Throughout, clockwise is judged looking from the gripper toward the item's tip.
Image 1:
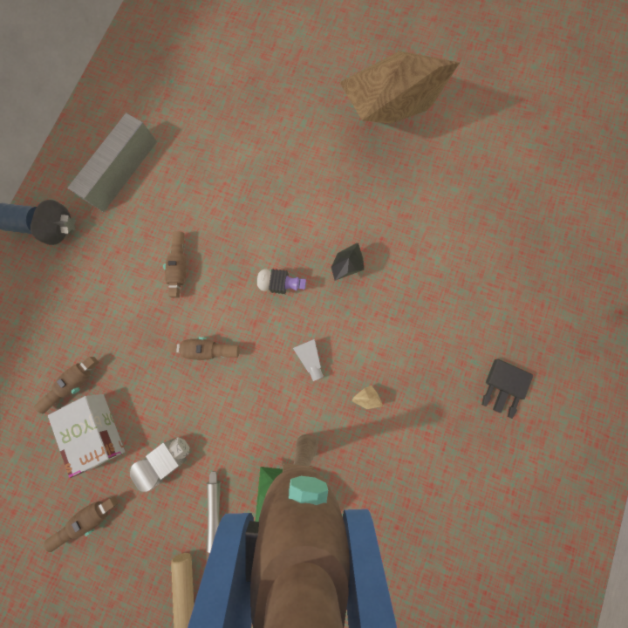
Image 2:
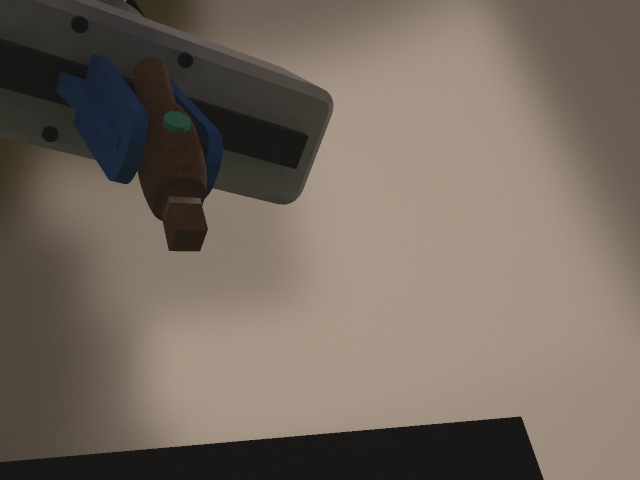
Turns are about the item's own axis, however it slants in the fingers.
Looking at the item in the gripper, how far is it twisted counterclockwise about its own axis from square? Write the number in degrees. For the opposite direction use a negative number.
-9.9

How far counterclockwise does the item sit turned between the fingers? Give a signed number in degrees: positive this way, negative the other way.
-9.9
